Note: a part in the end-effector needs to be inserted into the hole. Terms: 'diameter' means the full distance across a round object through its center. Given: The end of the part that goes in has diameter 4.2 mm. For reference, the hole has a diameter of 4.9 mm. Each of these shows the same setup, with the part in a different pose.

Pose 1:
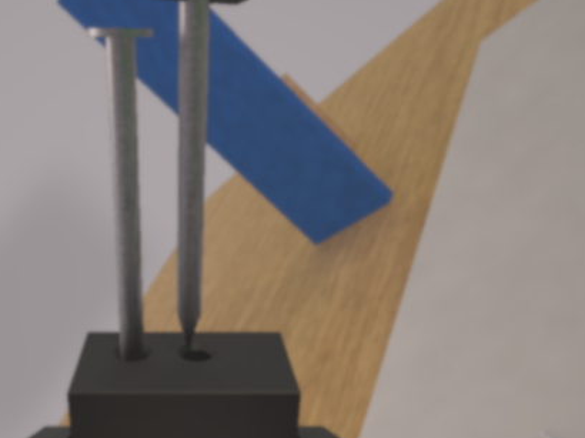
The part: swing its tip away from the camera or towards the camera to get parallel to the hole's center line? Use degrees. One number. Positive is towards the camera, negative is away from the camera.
-1
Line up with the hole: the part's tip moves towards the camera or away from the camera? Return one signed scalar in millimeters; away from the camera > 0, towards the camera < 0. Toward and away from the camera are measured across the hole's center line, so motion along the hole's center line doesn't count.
0.9
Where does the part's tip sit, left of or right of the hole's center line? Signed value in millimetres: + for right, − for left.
-1.5

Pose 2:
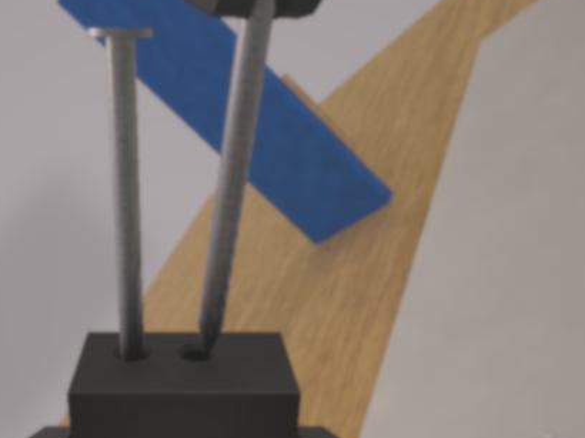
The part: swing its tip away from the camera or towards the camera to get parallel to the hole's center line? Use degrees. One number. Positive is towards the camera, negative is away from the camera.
8
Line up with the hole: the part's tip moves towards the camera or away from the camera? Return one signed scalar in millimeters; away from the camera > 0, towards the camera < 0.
1.7
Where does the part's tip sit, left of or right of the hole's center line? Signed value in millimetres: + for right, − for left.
1.6

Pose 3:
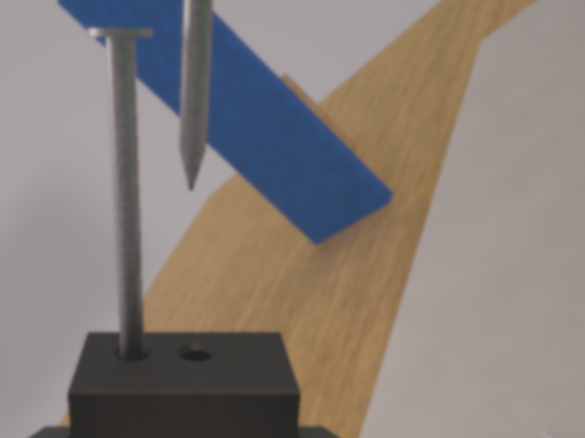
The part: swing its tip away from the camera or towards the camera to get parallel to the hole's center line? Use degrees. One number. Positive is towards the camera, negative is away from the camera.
-5
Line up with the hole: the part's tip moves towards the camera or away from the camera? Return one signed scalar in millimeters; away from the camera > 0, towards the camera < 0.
-0.3
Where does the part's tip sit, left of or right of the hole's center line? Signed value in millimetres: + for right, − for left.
-1.2

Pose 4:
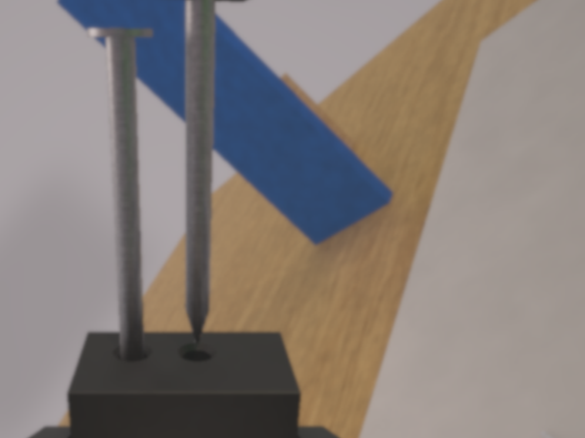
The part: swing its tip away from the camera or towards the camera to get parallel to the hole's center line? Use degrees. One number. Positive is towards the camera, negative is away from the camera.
0
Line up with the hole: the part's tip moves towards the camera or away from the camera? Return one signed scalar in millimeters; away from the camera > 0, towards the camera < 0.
0.0
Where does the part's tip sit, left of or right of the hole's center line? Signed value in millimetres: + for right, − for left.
0.0

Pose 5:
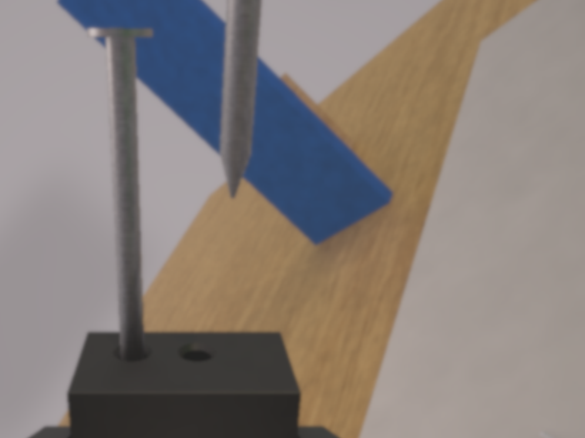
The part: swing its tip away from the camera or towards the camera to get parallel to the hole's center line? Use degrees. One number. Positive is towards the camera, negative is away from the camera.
7
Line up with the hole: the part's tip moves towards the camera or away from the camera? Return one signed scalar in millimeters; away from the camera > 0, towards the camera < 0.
8.5
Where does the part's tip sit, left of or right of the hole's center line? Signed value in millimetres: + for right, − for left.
5.1

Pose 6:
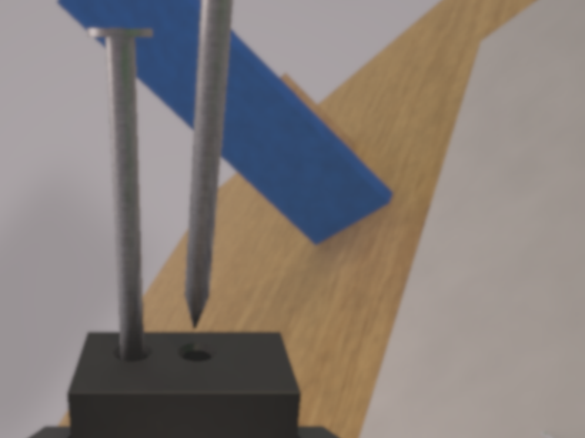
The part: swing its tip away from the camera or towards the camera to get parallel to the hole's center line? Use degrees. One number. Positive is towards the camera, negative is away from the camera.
4
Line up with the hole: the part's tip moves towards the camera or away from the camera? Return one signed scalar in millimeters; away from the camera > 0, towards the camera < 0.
1.1
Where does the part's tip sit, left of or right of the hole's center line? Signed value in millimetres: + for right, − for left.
-0.4

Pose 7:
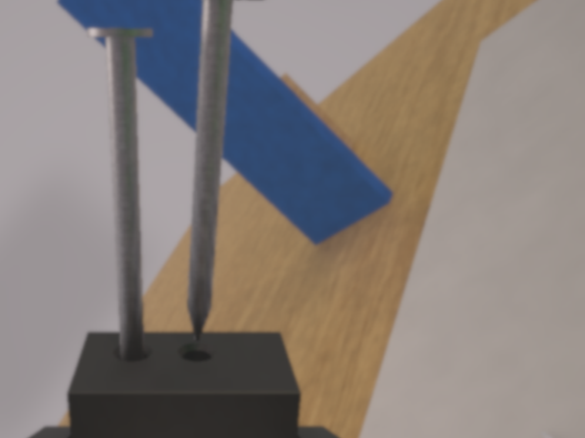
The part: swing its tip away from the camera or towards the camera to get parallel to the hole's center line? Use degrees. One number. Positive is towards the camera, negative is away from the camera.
-1
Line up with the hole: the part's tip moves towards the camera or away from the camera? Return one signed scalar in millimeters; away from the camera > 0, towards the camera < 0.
-0.1
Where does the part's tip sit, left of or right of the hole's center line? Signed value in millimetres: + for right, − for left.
0.0

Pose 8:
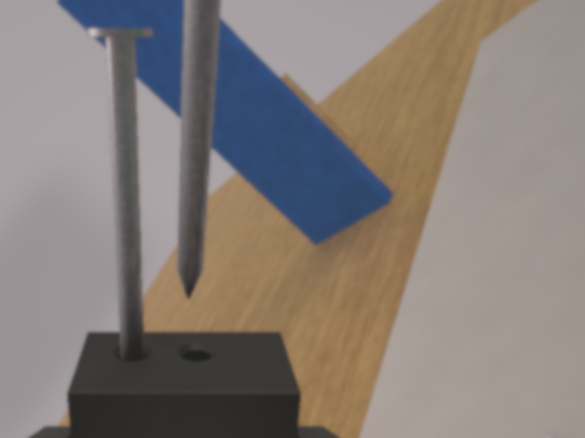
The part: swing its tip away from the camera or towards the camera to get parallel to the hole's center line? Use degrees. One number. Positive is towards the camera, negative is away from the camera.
19
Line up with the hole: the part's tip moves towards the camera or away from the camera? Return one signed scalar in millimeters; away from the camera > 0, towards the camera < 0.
1.3
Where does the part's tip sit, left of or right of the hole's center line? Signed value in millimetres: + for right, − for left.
-1.5
